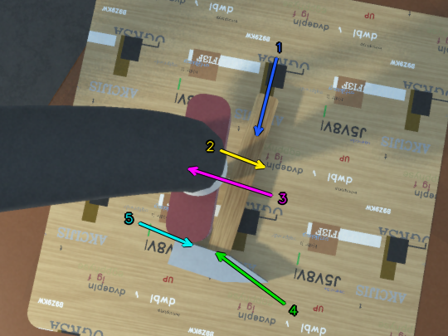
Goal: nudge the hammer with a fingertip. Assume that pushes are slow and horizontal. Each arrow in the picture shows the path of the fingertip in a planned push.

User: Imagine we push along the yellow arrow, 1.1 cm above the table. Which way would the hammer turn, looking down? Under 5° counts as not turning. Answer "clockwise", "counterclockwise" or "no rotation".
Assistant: clockwise

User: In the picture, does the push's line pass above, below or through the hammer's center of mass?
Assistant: Above it

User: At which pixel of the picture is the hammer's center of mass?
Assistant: (214, 254)

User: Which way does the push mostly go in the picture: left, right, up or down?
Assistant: right
